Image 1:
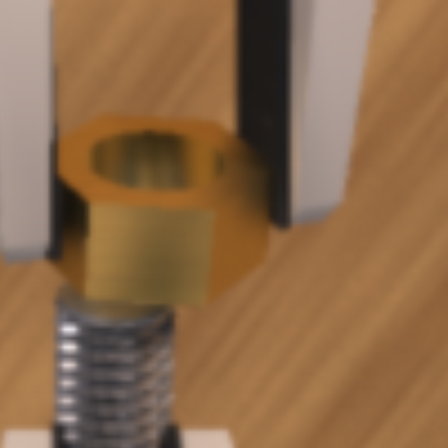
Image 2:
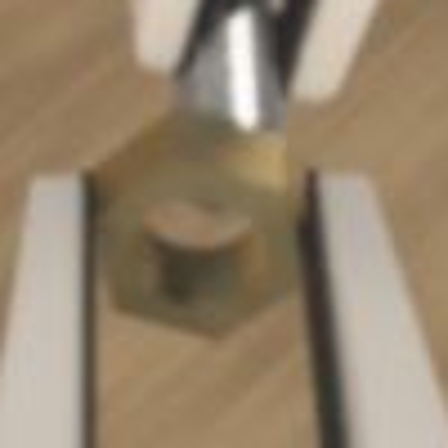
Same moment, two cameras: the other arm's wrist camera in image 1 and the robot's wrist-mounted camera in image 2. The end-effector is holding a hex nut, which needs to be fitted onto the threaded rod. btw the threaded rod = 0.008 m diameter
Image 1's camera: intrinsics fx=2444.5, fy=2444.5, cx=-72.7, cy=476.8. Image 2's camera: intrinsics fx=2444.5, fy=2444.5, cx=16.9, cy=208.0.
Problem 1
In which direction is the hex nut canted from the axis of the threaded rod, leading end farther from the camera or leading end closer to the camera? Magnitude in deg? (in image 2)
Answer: Farther, 2.0°
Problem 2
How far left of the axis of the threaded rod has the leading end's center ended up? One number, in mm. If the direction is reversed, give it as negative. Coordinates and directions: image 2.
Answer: 2
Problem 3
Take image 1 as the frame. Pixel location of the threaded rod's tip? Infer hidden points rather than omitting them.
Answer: (115, 292)
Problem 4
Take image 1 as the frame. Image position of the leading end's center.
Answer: (148, 258)
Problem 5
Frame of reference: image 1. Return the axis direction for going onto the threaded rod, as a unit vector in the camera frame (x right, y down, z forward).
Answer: [0.02, 0.85, 0.52]
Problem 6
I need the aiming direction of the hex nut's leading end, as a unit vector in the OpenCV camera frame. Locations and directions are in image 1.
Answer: [-0.01, 0.84, 0.54]
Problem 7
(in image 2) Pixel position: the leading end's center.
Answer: (199, 194)
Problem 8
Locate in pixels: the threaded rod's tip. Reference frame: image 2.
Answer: (230, 175)
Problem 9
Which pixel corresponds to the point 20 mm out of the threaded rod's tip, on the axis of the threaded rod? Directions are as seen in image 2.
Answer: (238, 364)
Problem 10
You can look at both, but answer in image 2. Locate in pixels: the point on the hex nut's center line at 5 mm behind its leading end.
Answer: (198, 236)
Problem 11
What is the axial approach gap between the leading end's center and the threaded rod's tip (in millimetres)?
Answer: 2 mm
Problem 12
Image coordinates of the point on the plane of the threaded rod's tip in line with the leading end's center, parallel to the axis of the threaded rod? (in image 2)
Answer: (198, 175)
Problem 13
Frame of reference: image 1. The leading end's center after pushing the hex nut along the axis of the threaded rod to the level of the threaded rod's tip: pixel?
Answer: (147, 288)
